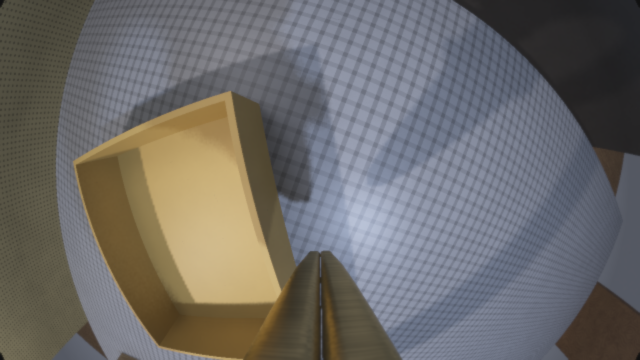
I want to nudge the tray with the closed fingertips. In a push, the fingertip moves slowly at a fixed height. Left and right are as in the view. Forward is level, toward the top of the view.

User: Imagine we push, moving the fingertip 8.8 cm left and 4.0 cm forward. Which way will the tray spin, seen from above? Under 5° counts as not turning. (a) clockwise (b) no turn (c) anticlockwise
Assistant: c

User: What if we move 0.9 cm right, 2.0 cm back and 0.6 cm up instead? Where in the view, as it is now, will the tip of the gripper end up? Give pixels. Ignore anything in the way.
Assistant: (334, 290)

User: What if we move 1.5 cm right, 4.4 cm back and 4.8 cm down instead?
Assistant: (337, 272)

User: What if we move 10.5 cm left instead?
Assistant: (165, 246)

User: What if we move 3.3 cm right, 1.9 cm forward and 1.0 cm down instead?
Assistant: (375, 221)

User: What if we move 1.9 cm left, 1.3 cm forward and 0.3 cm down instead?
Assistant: (286, 236)

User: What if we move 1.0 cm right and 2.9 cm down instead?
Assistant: (333, 236)

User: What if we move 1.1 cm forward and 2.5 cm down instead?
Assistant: (319, 224)

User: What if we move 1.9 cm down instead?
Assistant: (319, 243)
